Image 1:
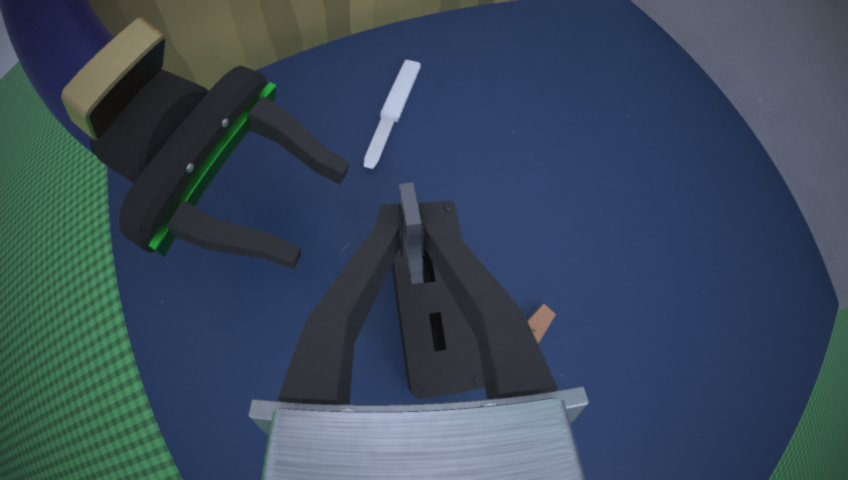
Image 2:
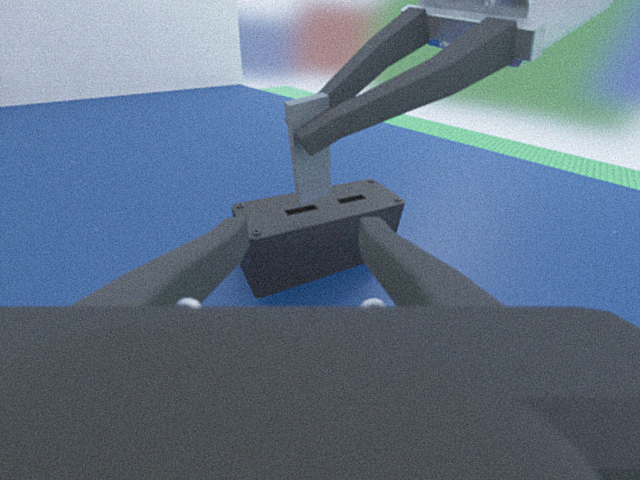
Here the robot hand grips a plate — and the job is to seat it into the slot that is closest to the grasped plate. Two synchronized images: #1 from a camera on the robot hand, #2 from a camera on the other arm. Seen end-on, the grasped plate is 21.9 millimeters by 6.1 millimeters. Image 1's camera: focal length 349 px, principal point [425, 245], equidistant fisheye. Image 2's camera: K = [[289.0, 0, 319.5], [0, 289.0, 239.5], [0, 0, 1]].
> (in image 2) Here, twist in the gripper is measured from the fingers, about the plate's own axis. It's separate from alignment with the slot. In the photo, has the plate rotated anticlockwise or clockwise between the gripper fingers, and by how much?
It has rotated 7° anticlockwise between the fingers.

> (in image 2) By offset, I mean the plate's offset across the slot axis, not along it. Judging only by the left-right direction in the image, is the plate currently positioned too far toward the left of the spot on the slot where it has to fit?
No

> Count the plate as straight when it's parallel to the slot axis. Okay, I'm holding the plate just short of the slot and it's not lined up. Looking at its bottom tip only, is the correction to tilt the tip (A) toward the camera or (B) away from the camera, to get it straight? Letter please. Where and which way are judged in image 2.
A

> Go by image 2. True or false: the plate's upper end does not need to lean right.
false

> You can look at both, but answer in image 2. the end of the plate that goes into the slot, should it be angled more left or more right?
left

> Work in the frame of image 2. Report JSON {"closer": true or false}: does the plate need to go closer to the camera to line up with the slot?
{"closer": false}

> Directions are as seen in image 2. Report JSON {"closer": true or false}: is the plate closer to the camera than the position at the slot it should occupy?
{"closer": true}
